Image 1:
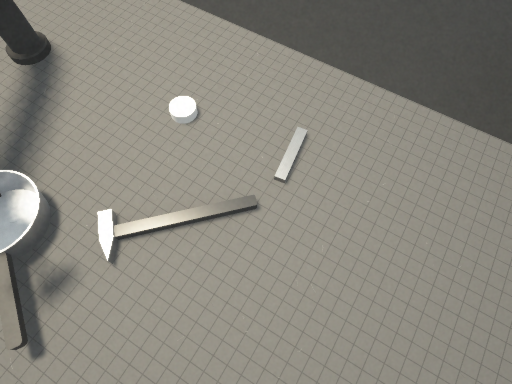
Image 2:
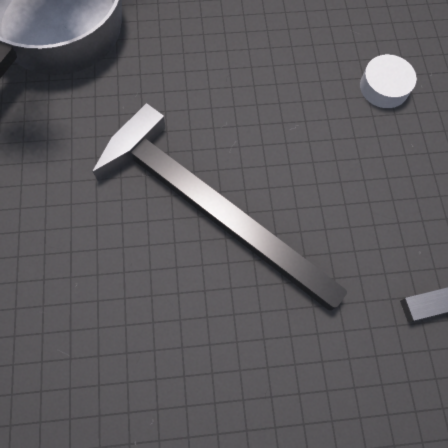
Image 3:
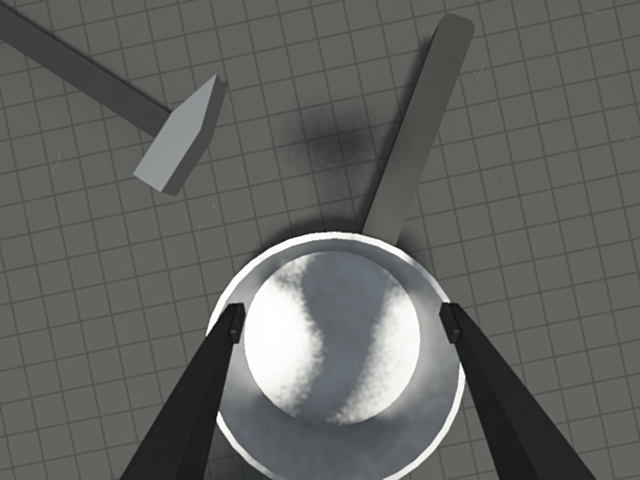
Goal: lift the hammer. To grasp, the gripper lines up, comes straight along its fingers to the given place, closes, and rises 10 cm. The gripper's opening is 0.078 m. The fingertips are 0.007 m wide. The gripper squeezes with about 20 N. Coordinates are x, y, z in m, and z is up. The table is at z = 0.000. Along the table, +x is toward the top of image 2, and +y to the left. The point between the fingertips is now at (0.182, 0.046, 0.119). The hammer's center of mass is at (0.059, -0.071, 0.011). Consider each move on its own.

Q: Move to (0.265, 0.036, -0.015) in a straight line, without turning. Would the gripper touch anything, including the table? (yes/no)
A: yes

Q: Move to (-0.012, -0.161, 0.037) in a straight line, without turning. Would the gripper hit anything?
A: No.

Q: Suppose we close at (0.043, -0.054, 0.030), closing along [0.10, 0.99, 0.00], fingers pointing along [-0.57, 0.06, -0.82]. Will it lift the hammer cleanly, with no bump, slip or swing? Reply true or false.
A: false

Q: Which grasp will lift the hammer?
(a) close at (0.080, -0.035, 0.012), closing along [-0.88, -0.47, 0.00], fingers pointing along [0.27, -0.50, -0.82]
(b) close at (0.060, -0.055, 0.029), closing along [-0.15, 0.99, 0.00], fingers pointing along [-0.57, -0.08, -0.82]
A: (a)

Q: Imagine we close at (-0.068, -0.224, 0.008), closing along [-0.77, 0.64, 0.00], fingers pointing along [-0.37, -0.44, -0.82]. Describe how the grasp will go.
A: It swings in the fingers, since they grip too far from its center of mass.
